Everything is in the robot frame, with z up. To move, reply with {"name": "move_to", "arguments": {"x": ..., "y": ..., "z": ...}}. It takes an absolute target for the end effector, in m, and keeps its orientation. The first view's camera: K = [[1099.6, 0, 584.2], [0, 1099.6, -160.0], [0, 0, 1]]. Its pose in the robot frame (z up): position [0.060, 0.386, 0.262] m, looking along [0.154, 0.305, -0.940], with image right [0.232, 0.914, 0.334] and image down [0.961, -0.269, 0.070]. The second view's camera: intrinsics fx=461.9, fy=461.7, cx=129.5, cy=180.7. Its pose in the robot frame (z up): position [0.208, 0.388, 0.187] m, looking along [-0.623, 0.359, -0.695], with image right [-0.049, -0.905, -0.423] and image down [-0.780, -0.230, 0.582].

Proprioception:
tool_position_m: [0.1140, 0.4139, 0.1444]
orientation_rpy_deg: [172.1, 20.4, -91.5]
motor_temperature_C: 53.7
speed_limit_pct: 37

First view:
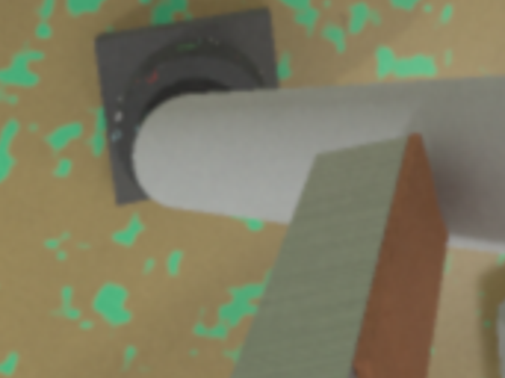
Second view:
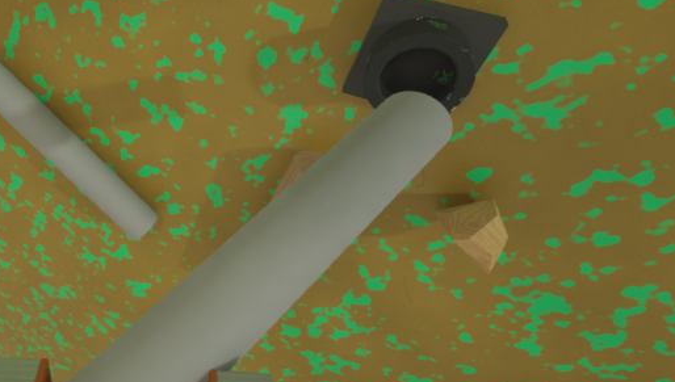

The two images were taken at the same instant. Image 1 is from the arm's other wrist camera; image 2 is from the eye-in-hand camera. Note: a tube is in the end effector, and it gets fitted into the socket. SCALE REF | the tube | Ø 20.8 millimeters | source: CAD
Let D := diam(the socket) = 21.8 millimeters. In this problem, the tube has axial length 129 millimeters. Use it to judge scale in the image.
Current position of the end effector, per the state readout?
[0.1140, 0.4139, 0.1444]
